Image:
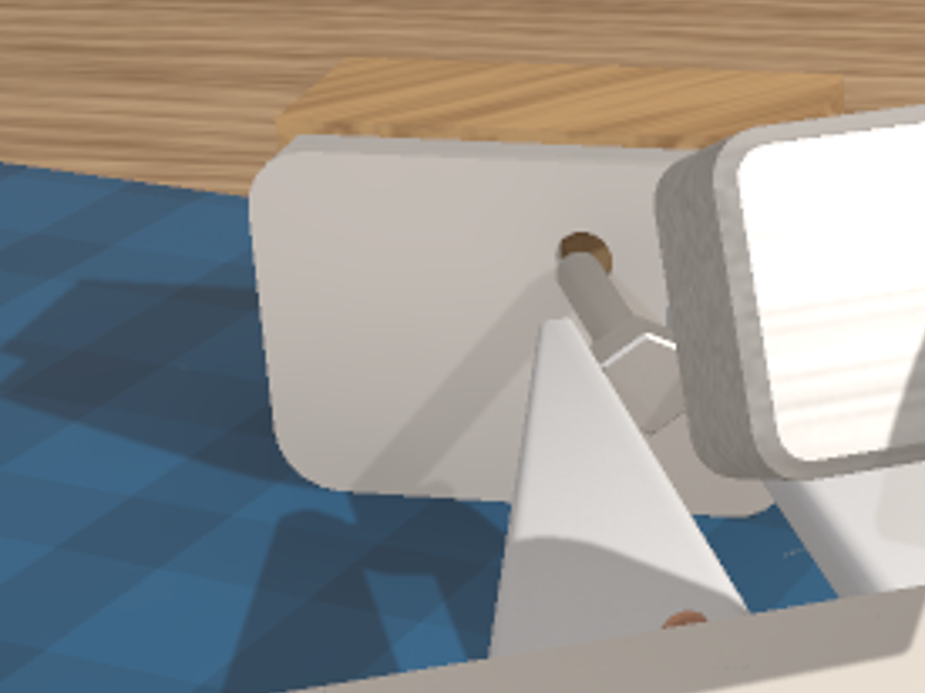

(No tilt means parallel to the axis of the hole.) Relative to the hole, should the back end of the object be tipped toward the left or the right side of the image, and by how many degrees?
Toward the left side, 28 degrees

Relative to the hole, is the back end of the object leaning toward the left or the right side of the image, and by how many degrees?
Toward the right side, 28 degrees

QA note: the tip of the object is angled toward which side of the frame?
Left

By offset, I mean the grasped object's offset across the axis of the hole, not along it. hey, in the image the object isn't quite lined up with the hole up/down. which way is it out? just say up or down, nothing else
down
